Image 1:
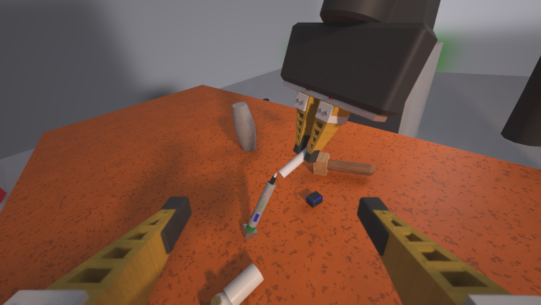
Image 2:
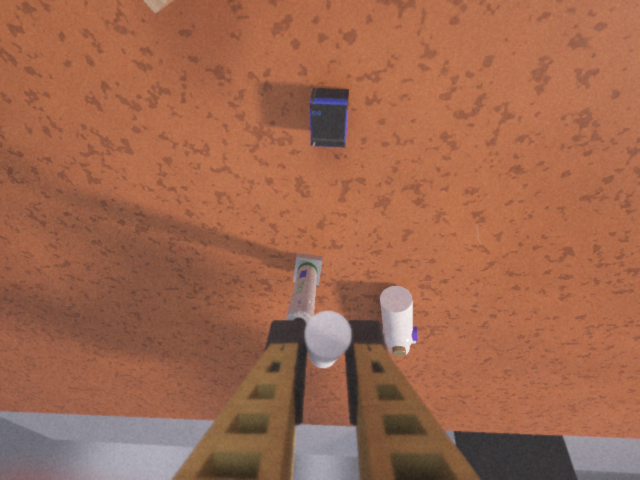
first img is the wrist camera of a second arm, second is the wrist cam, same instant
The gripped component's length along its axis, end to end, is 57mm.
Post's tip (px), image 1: [276, 172]
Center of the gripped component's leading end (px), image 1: [281, 174]
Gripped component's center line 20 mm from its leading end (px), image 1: [293, 163]
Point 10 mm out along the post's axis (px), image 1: [279, 165]
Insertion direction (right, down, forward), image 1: [-0.39, 0.88, 0.29]
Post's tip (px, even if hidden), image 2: [296, 342]
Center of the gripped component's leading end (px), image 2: [322, 353]
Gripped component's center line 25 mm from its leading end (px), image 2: [324, 346]
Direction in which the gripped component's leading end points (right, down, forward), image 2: [-0.01, 0.37, 0.93]
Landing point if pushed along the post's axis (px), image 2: [322, 348]
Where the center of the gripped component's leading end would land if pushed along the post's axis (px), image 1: [279, 177]
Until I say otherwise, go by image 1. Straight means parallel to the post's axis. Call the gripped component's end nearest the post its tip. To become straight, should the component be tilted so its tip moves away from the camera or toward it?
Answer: It should be tilted so its tip moves away from the camera.
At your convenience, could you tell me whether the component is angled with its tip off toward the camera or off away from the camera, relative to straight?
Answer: Toward
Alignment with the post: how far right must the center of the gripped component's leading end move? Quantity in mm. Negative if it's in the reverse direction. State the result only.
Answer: -6.0
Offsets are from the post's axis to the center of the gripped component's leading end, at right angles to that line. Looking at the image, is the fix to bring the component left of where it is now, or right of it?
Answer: The fix is to bring it left.
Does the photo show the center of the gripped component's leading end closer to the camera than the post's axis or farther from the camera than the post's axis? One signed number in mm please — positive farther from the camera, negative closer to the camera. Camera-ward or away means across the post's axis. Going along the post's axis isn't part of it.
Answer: -8.8
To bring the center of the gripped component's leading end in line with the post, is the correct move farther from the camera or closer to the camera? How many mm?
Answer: 8.8 mm farther
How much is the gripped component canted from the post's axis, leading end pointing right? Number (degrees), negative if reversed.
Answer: -24
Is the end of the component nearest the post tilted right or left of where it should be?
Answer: left
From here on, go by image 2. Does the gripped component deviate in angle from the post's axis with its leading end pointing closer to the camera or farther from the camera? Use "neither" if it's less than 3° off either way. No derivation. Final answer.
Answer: Farther
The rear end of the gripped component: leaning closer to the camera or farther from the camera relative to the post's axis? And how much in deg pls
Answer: 34° closer
